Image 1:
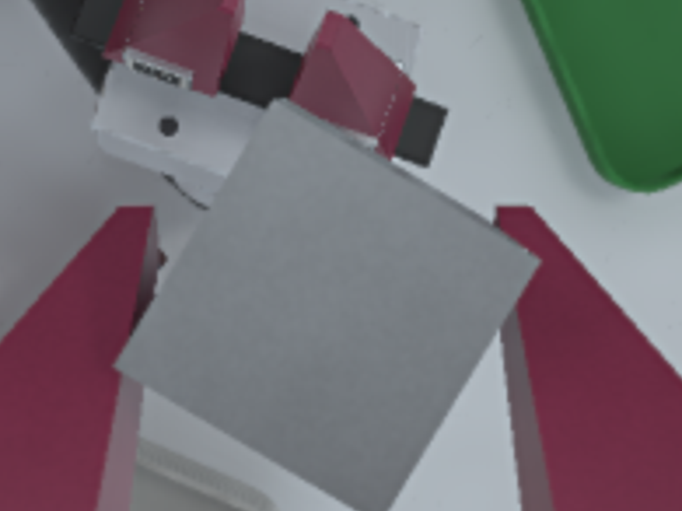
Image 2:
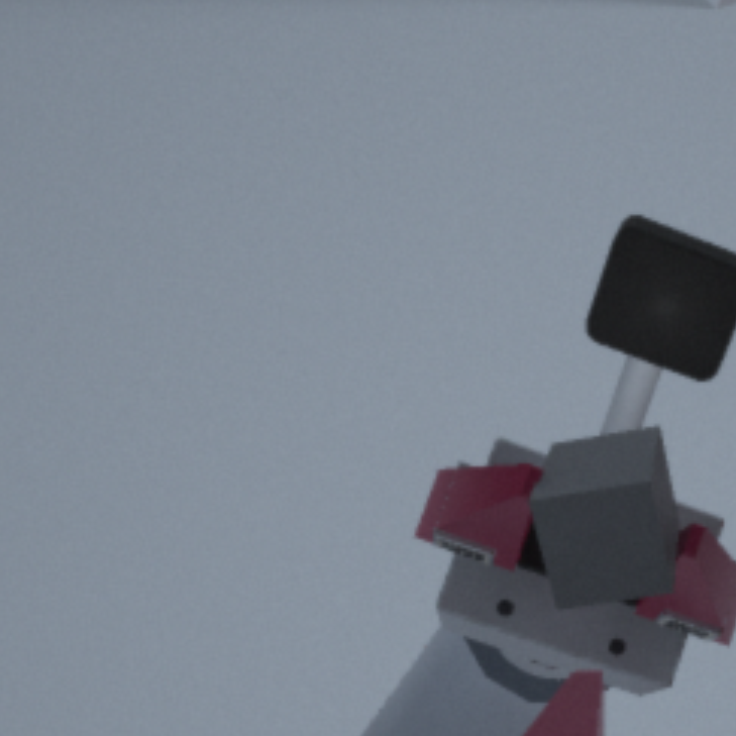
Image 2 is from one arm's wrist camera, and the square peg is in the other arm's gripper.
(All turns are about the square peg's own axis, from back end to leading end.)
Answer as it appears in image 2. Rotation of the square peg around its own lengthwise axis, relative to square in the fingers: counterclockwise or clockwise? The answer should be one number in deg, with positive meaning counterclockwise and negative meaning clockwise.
31
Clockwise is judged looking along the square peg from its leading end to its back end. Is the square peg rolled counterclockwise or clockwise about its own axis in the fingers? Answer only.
counterclockwise
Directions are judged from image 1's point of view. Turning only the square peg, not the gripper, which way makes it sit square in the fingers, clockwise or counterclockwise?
counterclockwise
